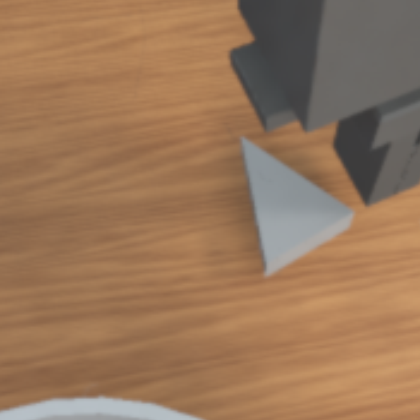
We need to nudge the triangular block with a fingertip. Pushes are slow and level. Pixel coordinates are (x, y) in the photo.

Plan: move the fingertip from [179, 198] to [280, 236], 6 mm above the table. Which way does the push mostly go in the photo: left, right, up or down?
right

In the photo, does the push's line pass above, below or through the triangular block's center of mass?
Below it

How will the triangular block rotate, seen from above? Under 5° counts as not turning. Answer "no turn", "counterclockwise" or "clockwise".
counterclockwise
